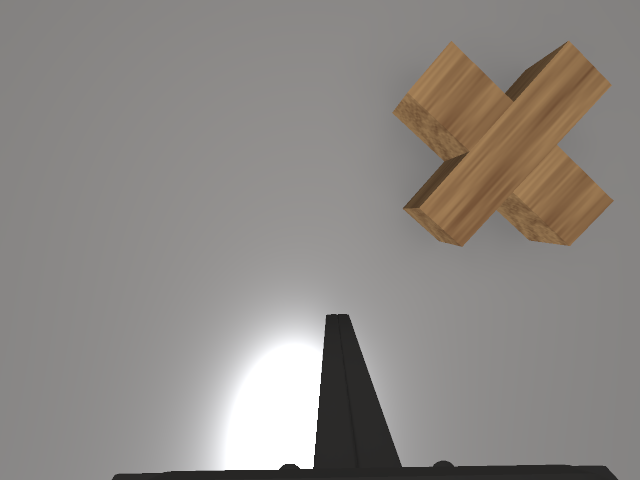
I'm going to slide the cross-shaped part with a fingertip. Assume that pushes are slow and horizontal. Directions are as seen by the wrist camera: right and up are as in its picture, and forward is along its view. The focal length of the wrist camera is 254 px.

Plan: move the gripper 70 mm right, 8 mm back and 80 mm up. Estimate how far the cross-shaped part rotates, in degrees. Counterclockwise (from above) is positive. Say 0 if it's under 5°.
0
